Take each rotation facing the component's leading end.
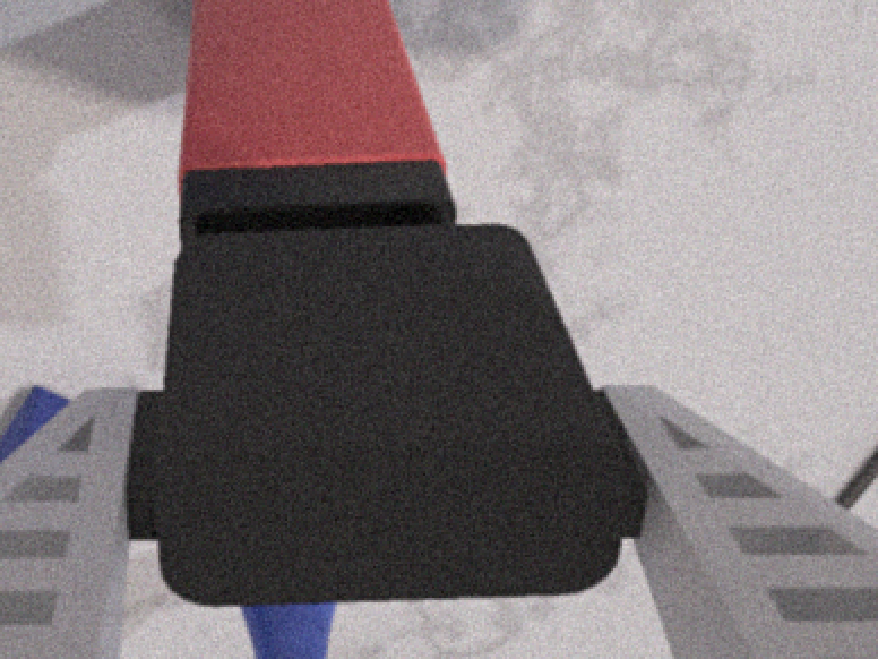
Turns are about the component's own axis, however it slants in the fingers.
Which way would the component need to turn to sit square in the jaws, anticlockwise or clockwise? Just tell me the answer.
anticlockwise
